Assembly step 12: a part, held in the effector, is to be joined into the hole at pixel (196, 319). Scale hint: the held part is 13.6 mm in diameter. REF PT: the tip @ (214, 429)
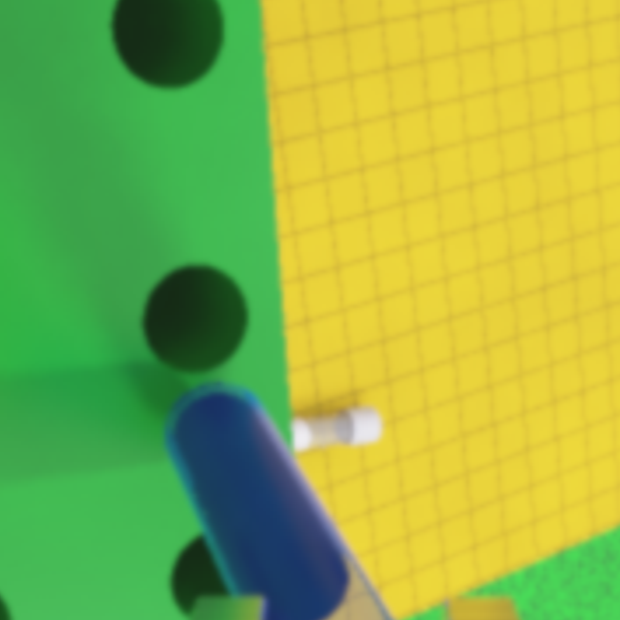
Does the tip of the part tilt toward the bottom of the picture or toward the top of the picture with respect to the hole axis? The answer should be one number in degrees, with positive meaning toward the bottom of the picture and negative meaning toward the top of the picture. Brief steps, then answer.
Tip at (214, 429)
30 mm back along its center line: (268, 530)
If it were straight, that would be at (298, 494)
The difference has a component of 33.2 px toward the bottom of the picture
At about 8.48 px/mm, that's 33.2 / 8.48 = 3.9 mm
Its tail end leans asin(3.9 / 30) = 7° that way, so its tip points toward the top of the picture
Answer: -7
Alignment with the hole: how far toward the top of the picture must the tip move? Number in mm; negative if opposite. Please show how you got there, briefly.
Tip at (214, 429), hole at (196, 319)
Gap along the axis ≈ 7.6 mm
Pushed straight in, it lands at (196, 415)
Its miss has a component of 95.7 px toward the bottom of the picture
Scale that way ≈ 7.5 px/mm
Offset = 95.7 / 7.5 = 12.8 mm
Answer: 12.8
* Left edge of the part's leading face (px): (167, 432)
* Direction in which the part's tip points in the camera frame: [-0.27, -0.44, 0.85]
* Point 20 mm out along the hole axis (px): (246, 350)
